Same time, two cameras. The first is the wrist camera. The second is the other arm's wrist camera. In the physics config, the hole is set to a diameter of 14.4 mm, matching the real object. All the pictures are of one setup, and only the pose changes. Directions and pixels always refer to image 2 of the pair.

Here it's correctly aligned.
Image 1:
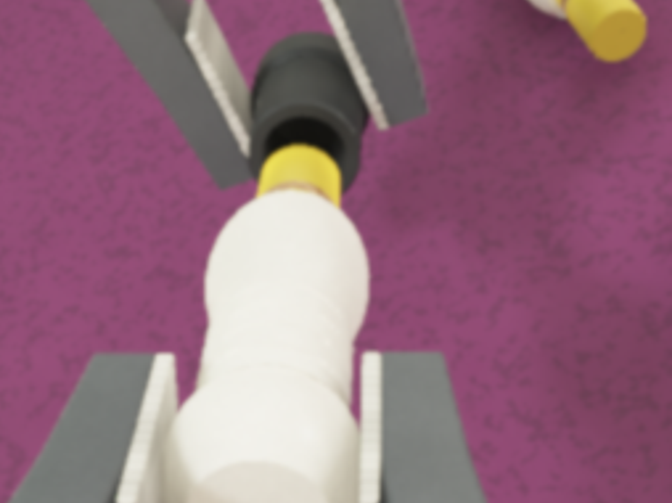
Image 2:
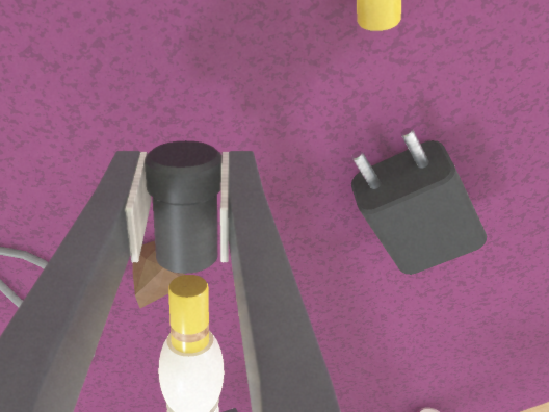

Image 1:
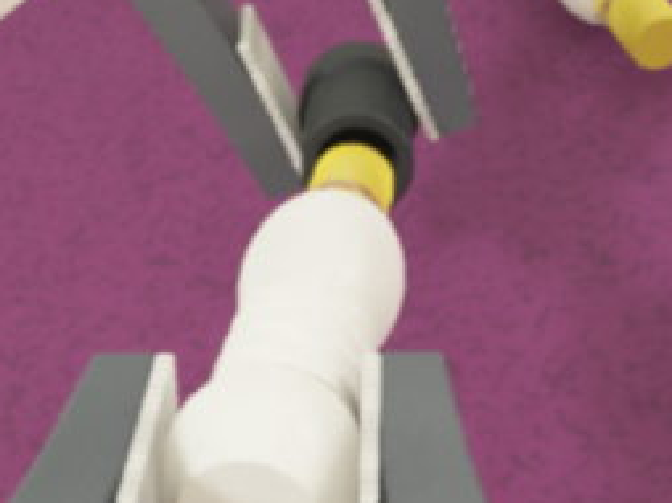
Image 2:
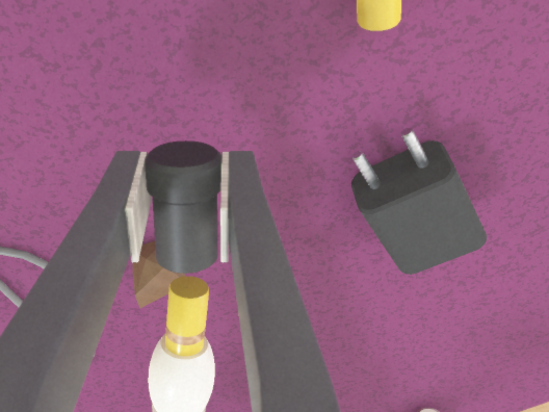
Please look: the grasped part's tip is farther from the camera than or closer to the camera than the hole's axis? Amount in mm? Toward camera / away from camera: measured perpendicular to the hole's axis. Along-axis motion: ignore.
1.9 mm closer
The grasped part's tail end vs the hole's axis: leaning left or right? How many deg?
6° left

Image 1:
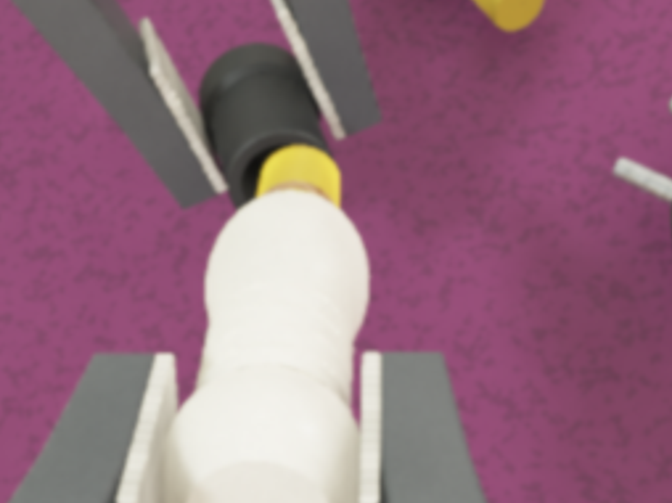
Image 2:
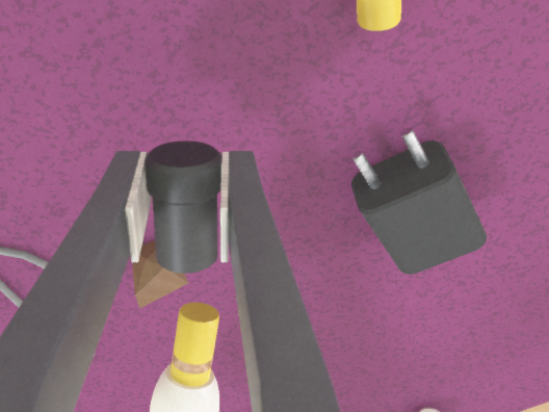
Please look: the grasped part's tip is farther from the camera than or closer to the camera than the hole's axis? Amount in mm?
7.7 mm closer
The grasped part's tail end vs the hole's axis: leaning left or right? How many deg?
10° left
